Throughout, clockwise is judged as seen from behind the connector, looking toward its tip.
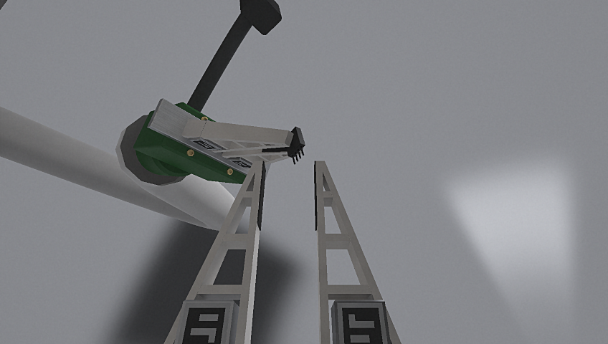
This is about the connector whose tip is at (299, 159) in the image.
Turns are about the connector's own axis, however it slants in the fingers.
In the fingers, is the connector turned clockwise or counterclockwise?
Clockwise
